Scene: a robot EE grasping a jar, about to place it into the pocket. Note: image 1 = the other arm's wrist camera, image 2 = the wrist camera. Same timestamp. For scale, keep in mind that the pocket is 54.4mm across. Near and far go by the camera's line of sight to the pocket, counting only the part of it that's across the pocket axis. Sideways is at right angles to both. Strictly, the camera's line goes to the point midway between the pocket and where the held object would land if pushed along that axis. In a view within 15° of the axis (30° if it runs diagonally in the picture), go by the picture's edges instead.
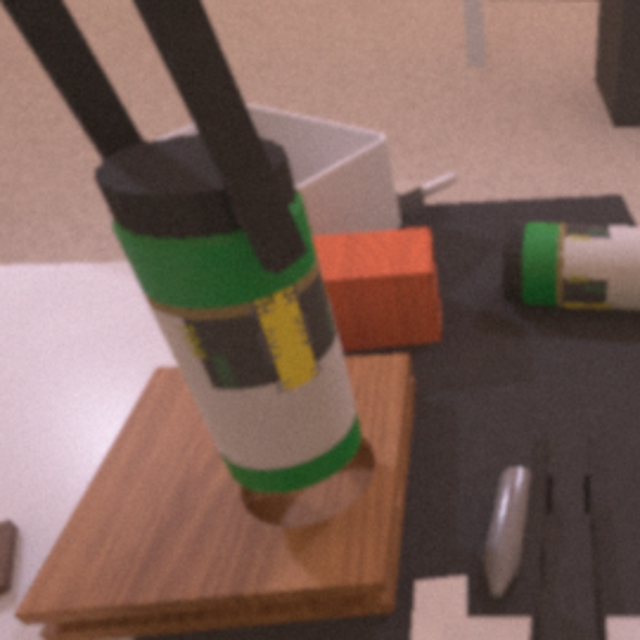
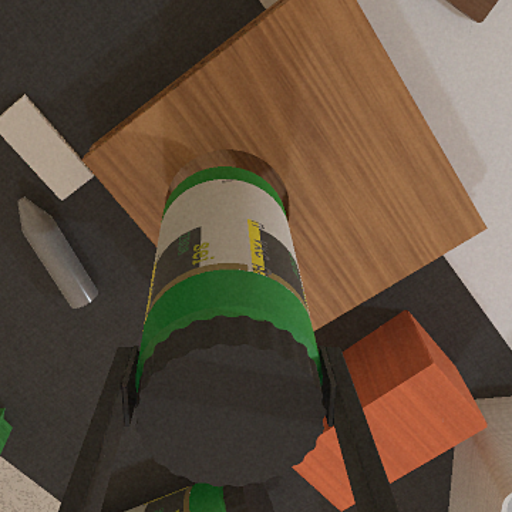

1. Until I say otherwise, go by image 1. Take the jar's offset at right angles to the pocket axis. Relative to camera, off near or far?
Near
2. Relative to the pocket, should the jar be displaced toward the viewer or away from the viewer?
Away from the viewer
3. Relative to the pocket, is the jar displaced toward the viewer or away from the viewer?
Toward the viewer
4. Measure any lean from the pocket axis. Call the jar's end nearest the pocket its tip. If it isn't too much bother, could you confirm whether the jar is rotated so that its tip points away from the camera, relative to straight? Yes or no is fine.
No
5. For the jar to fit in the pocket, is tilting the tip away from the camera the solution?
Yes
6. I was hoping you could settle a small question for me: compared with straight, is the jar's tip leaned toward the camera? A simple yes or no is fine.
Yes
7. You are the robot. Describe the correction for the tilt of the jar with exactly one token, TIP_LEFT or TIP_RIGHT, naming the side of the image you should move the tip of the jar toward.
TIP_RIGHT
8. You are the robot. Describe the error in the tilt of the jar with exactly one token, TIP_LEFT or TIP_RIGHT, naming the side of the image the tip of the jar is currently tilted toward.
TIP_LEFT
